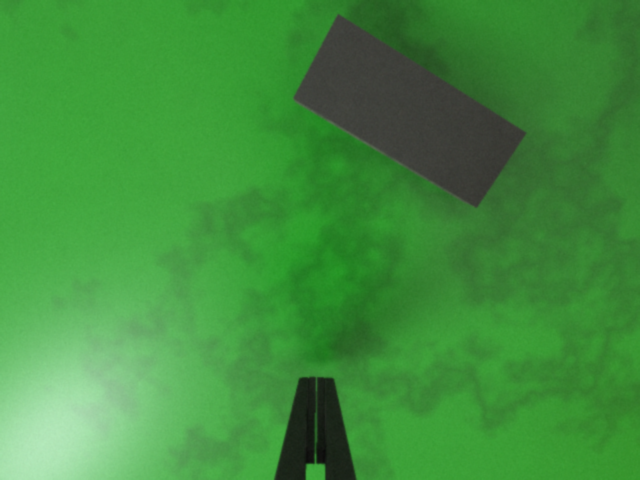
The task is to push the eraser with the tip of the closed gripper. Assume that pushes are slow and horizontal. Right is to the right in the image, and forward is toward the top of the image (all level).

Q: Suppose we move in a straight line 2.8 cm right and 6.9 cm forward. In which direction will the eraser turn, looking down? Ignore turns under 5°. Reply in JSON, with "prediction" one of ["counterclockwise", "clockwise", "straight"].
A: {"prediction": "counterclockwise"}
